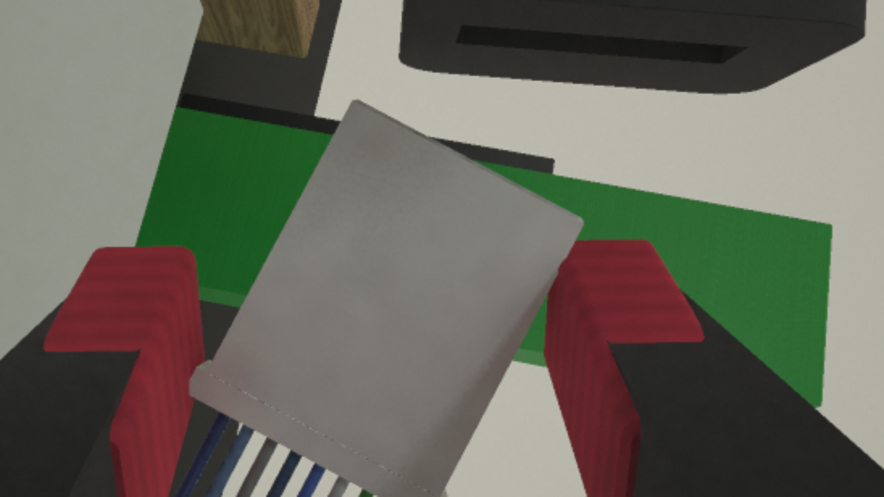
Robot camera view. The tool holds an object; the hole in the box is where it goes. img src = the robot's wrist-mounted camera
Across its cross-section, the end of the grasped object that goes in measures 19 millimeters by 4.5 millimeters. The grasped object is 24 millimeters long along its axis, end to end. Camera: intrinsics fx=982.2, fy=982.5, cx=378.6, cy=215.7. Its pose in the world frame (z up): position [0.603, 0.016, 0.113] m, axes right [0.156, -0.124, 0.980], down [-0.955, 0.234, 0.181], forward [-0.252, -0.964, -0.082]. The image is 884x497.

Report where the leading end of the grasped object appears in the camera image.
(467, 161)
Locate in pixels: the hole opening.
(596, 45)
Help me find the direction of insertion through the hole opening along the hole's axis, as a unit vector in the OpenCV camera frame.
[0.08, -0.99, 0.07]
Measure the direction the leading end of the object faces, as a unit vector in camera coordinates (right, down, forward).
[0.47, -0.88, 0.03]
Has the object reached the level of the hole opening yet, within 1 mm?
no
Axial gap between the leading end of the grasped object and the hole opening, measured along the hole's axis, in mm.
8.5 mm
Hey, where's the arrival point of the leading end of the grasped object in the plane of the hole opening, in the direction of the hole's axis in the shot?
(475, 49)
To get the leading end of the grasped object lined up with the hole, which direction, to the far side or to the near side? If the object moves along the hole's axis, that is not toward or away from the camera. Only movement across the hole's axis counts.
near side
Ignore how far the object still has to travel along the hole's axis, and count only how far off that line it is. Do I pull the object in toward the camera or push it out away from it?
Pull it in toward the camera, 2.7 mm.
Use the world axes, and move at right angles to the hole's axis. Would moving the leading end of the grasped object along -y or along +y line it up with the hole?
+y
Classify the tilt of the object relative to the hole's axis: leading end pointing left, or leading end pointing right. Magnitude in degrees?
right, 24 degrees
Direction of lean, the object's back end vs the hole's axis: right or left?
left
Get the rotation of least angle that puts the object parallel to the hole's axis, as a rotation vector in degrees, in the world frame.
[7, 23, 0]
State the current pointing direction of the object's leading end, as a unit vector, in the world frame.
[0.91, -0.30, 0.30]
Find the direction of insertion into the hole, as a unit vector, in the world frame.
[0.95, -0.31, -0.11]
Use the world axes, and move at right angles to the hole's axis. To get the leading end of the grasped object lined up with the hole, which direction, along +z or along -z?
+z
